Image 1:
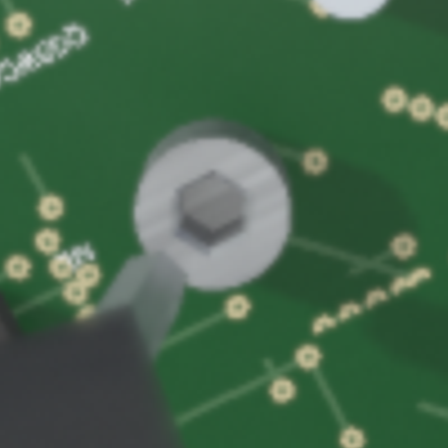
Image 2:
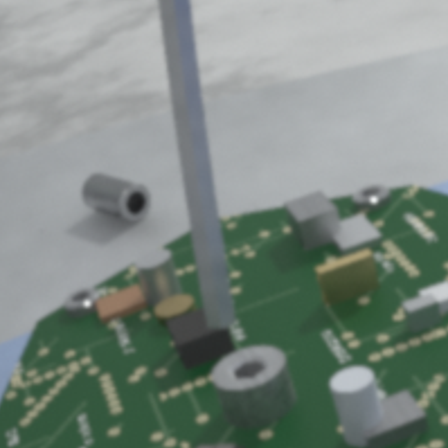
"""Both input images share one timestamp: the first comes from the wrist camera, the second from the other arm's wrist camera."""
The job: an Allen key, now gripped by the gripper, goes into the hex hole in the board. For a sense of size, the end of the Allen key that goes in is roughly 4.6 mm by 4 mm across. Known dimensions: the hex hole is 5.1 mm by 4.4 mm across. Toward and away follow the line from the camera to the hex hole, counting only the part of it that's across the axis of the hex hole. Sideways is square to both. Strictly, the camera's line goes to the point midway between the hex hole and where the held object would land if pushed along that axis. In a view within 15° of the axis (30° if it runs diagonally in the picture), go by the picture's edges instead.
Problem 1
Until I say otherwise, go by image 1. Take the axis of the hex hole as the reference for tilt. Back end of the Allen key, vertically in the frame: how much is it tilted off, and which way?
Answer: 5°, up
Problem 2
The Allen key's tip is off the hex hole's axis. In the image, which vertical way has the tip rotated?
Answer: Down
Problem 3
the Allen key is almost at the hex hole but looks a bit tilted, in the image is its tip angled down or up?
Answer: its tip is angled down.
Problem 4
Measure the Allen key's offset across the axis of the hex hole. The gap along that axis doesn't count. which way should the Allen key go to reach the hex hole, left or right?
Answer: right
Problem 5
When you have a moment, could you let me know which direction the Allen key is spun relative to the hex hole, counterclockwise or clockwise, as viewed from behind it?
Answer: Clockwise
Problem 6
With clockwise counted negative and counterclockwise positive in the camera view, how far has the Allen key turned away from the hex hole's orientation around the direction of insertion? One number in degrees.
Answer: -11°
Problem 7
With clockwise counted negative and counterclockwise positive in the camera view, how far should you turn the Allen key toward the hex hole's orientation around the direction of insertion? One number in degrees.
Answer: +11°
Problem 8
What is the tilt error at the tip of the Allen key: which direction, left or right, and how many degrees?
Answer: Right, 3°
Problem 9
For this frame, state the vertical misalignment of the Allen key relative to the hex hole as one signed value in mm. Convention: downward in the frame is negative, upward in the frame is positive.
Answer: -3.3 mm
